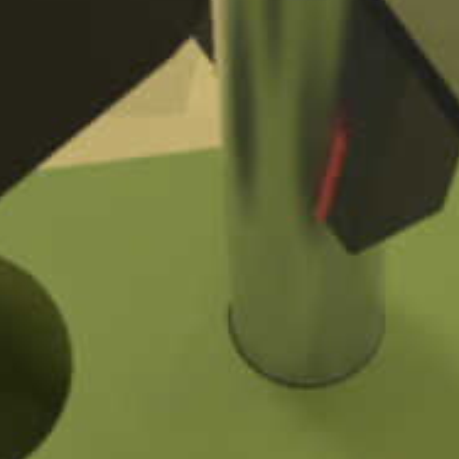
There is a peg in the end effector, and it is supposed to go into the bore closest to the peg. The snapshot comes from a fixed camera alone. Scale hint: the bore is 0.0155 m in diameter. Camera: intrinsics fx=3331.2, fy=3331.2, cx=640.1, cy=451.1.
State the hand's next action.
It's lined up and straight, so guide it straight in.
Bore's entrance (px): (306, 315)
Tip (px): (307, 314)
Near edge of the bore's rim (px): (306, 388)
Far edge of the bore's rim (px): (306, 244)
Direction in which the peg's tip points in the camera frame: [-0.09, 0.36, 0.93]
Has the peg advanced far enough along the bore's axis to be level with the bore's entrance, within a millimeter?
Yes
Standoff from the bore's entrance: 0.2 mm
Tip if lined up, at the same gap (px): (306, 315)
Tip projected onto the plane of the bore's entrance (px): (307, 315)
